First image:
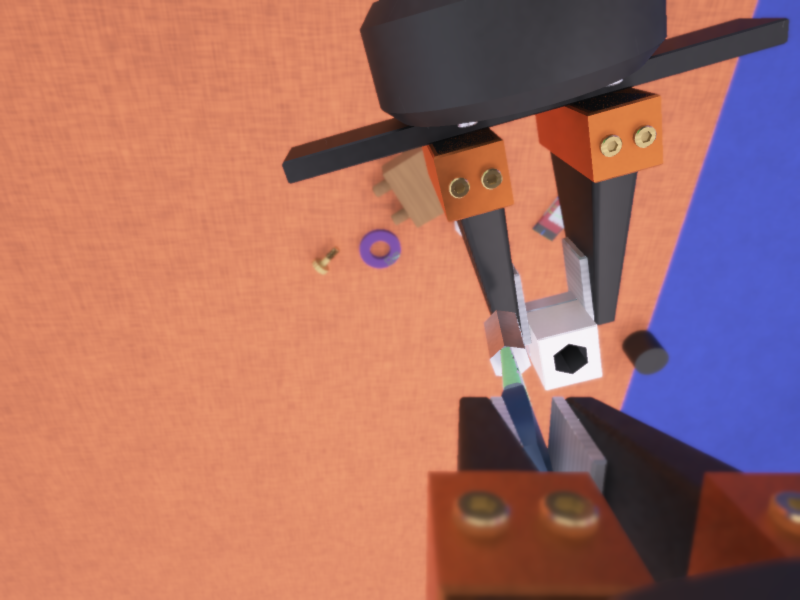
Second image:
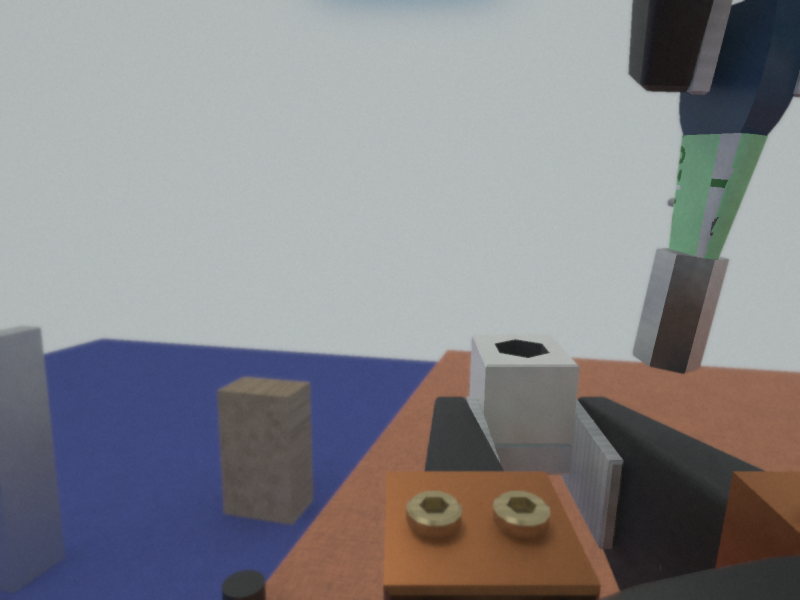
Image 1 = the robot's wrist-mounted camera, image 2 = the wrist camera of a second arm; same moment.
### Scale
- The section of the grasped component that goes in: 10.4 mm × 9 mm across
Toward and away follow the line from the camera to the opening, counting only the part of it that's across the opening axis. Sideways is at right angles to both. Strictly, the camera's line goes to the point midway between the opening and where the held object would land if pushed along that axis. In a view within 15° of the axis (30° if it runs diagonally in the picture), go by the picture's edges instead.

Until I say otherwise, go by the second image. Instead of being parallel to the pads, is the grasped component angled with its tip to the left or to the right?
Left

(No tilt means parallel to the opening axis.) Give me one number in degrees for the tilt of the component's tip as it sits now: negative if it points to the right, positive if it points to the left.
+5.7°

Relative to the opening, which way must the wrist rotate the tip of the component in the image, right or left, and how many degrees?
Right, 5.7 degrees

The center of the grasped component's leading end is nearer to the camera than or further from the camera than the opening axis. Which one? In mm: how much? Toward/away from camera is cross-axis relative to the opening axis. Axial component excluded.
Nearer, 13 mm

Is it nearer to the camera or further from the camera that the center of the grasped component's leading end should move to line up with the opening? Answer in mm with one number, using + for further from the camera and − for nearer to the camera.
13

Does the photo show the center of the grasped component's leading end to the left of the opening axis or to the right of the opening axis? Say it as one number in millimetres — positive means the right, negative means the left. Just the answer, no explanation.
25

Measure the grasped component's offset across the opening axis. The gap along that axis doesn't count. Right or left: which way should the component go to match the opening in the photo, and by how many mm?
Left, 25 mm

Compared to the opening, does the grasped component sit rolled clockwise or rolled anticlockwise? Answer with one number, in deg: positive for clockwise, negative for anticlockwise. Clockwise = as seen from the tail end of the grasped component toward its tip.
-7.4

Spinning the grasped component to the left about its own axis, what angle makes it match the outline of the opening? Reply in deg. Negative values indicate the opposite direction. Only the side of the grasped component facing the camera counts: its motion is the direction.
7.4

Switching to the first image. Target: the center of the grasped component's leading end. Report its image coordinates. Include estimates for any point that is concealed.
(501, 324)

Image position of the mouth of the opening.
(570, 359)

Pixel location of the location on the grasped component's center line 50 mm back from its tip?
(531, 453)

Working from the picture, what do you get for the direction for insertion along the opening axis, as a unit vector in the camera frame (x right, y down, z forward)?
[-0.05, -0.47, 0.88]

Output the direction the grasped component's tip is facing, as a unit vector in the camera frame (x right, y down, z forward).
[0.05, -0.49, 0.87]

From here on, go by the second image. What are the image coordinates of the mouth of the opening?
(521, 348)

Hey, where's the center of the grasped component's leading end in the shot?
(664, 362)

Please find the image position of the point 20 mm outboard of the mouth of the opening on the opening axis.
(527, 252)

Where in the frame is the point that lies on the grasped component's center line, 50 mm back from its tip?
(747, 34)

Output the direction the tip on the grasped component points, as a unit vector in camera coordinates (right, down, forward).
[-0.10, 0.96, 0.26]

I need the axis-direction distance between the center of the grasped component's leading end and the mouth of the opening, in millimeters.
5 mm

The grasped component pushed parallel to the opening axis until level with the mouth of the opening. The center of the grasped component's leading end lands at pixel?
(661, 389)

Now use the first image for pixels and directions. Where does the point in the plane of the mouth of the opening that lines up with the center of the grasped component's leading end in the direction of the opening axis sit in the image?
(497, 315)

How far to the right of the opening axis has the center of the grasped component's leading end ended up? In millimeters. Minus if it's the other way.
-13
